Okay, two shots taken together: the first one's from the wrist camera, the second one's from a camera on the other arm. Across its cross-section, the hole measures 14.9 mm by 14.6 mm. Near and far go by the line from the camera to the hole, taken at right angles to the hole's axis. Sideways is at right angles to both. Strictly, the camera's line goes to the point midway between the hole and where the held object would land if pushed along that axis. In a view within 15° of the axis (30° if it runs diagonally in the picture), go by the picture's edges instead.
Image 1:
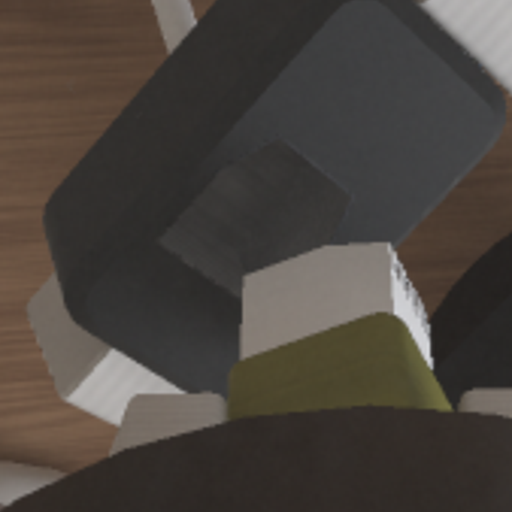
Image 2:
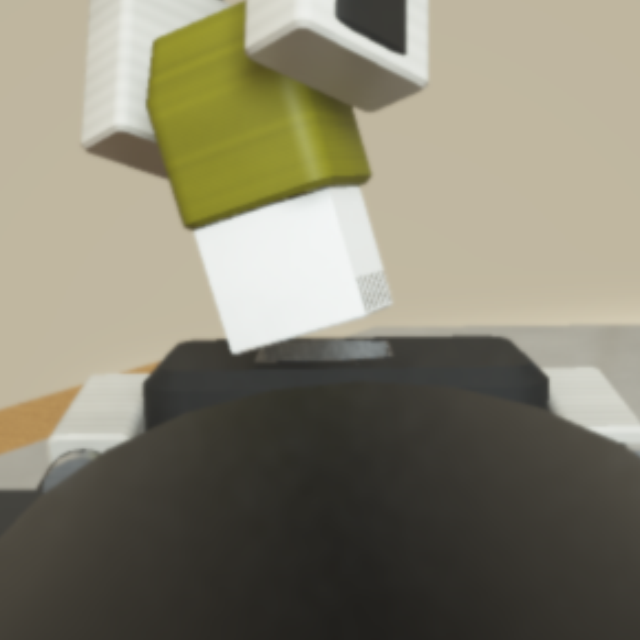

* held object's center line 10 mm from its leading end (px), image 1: [342, 369]
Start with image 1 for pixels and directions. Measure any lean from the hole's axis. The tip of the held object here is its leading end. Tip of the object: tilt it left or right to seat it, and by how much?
Left by 17°
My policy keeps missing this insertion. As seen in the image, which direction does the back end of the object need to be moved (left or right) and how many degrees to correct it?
Right, 17 degrees
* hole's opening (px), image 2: [325, 349]
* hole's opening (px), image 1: [264, 224]
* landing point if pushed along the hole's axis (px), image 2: [319, 364]
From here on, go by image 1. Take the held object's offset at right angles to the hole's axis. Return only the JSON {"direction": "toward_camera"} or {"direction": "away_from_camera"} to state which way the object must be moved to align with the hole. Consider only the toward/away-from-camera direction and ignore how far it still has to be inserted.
{"direction": "toward_camera"}
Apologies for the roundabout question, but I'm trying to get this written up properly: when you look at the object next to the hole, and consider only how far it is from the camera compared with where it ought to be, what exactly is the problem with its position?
It's too far from the camera
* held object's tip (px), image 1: [340, 301]
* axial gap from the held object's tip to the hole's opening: 4 mm
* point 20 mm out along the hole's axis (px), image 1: [320, 334]
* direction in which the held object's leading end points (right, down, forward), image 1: [-0.02, -0.73, 0.68]
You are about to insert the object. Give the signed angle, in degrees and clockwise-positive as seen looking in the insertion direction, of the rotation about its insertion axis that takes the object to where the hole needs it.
-20°
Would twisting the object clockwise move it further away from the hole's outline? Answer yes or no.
Yes
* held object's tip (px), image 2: [318, 327]
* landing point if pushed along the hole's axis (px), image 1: [329, 281]
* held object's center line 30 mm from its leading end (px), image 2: [235, 51]
